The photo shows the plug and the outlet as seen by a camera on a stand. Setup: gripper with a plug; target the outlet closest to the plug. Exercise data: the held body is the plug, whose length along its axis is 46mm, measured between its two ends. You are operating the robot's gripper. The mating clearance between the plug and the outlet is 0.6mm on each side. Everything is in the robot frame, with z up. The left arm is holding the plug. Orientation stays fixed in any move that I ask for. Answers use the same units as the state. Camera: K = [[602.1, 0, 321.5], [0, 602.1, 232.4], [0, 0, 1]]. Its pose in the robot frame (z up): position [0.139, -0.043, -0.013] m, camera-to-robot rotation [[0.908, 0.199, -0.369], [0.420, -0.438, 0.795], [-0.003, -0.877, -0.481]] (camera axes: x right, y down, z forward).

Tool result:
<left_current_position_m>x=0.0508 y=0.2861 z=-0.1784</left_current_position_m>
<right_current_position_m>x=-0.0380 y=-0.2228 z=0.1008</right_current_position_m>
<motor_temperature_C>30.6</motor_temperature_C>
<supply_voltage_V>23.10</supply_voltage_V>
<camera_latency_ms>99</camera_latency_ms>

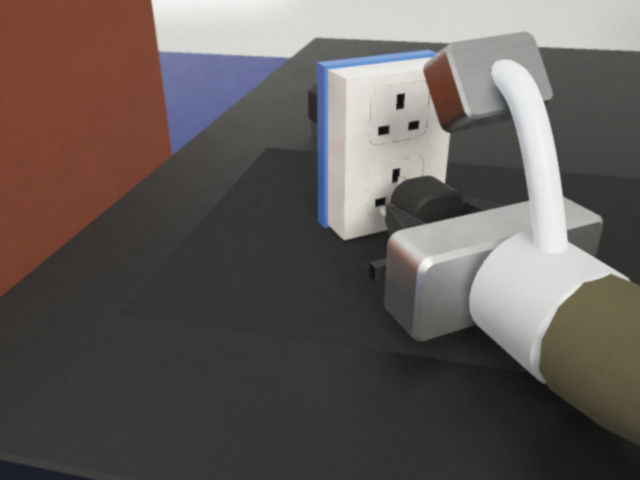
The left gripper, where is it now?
x=0.0508 y=0.2861 z=-0.1784
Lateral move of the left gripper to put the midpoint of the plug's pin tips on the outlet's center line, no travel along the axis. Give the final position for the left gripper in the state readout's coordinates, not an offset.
x=0.0527 y=0.2884 z=-0.1787
